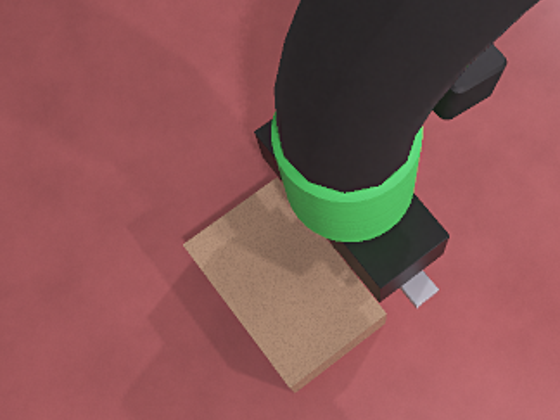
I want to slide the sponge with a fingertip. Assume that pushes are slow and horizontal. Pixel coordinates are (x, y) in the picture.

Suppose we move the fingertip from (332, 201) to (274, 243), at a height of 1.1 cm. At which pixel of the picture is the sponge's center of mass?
(286, 284)

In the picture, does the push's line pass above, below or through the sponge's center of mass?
Above it

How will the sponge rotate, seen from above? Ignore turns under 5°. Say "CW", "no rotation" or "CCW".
CCW
